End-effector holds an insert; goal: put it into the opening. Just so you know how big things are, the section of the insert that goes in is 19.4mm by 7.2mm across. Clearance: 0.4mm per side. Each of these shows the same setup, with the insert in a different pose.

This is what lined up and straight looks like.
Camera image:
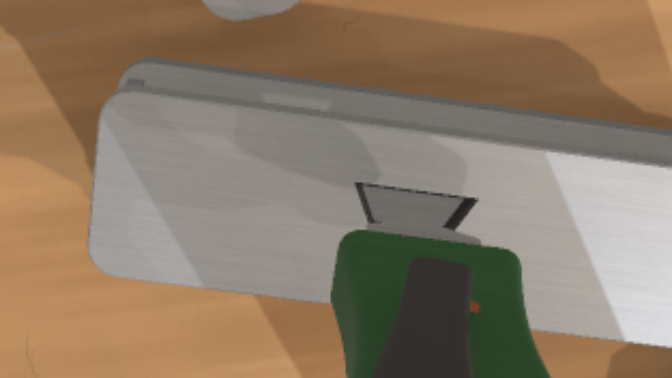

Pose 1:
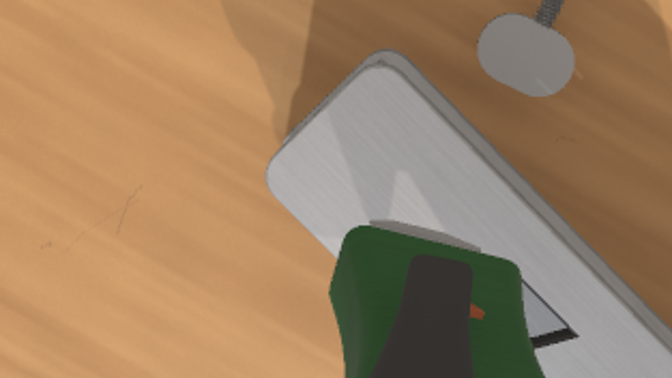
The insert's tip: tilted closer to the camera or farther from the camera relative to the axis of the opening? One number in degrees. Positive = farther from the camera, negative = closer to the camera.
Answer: -6.0
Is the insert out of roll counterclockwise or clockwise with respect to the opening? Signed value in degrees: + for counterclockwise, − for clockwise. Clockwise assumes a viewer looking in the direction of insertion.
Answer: 30.0
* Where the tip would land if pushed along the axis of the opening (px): (421,192)
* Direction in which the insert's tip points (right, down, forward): [-0.03, -0.31, 0.95]
